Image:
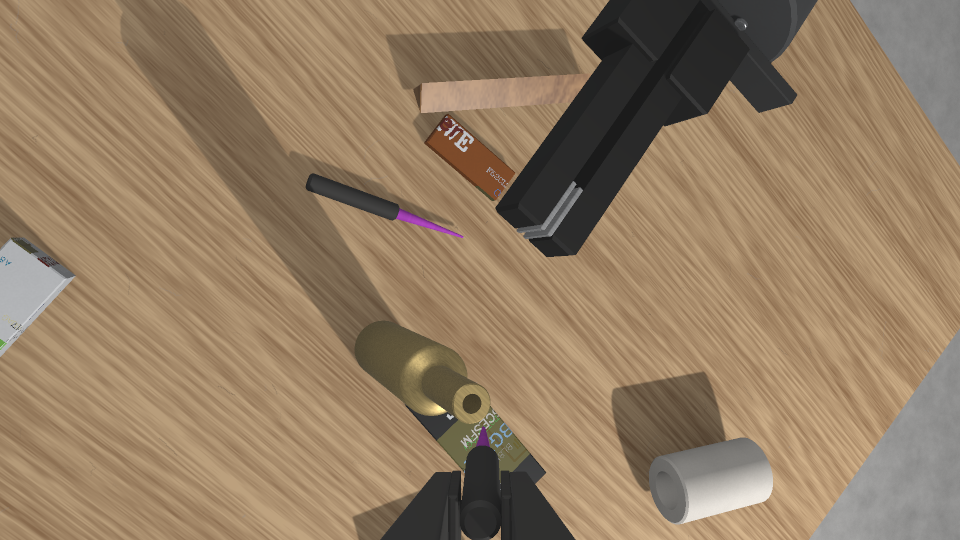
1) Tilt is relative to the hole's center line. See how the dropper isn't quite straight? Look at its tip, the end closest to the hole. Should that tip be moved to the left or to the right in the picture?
Left

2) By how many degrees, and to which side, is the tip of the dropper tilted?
21° to the right

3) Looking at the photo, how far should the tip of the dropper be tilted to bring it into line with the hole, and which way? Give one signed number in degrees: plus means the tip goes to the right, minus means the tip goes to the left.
-21°

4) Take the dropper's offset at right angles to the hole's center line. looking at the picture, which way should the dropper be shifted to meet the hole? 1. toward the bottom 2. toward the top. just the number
2

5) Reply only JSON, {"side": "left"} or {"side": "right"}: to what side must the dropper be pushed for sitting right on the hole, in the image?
{"side": "right"}

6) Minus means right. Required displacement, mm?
-2.1 mm
